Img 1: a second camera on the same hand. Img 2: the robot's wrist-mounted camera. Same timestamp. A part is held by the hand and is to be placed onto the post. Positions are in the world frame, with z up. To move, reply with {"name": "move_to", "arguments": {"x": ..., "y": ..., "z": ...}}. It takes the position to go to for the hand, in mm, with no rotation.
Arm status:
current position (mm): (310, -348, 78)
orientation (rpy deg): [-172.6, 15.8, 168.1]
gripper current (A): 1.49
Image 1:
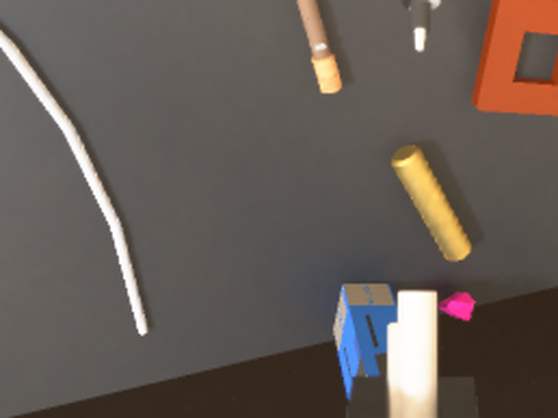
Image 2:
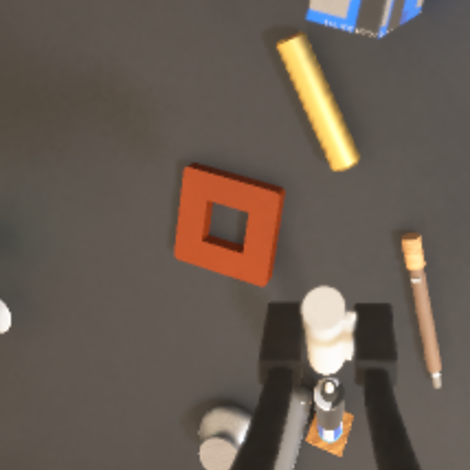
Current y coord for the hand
-348 mm
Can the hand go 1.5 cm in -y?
{"name": "move_to", "arguments": {"x": 310, "y": -363, "z": 78}}
